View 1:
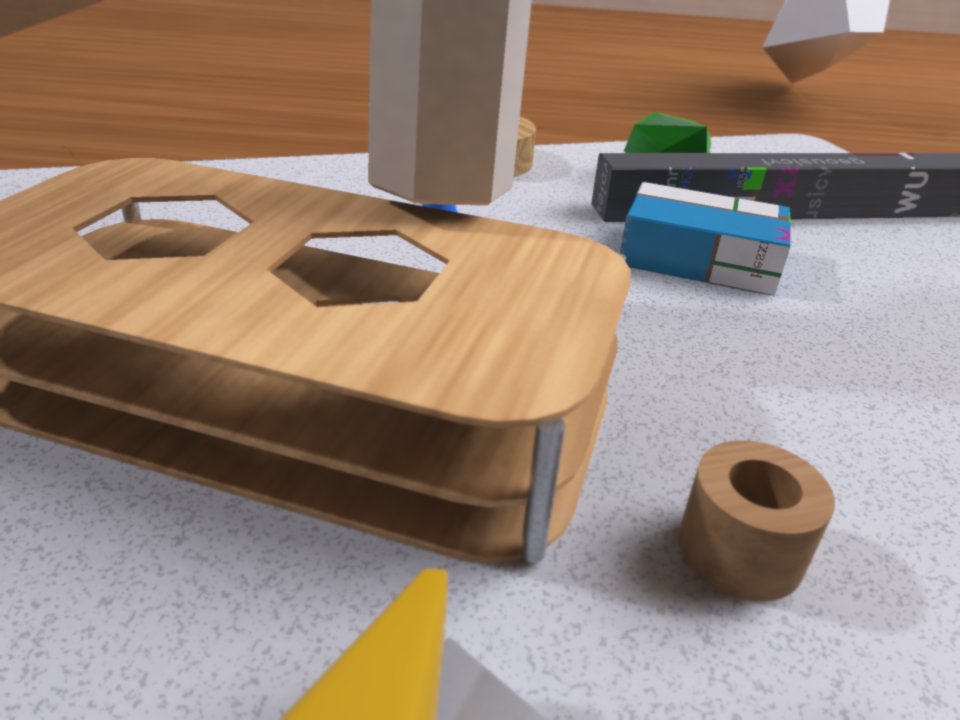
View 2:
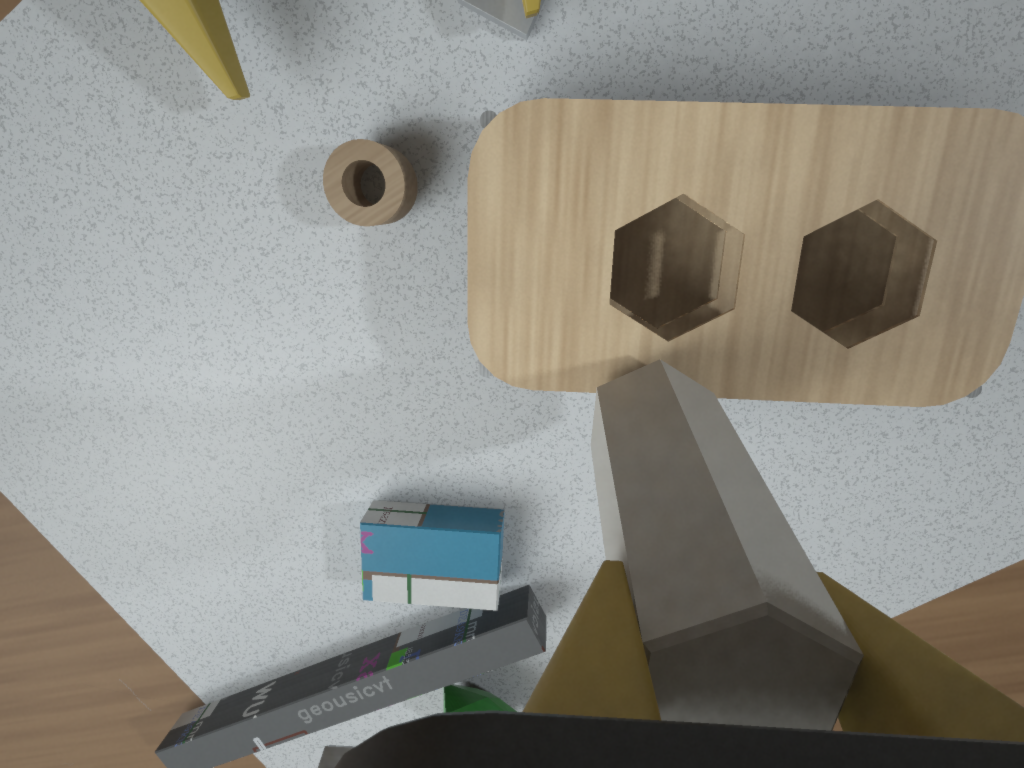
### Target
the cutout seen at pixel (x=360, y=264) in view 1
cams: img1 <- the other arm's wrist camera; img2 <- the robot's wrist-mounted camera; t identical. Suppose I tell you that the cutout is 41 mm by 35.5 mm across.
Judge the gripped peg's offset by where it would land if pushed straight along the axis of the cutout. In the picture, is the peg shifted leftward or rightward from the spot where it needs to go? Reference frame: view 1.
It's shifted rightward.

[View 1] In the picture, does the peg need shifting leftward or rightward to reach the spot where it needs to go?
It needs shifting leftward.

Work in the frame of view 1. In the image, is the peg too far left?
No

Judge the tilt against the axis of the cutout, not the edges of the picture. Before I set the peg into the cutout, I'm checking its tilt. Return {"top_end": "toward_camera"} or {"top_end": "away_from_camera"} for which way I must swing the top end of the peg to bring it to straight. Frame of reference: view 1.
{"top_end": "toward_camera"}

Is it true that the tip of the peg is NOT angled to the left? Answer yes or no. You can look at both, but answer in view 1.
no

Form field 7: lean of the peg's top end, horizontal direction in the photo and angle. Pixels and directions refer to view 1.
Right, 2°

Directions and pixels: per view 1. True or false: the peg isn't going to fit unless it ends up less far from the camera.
True

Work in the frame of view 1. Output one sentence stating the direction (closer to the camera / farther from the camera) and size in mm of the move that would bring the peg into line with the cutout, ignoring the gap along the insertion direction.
Move it 38.5 mm closer to the camera.
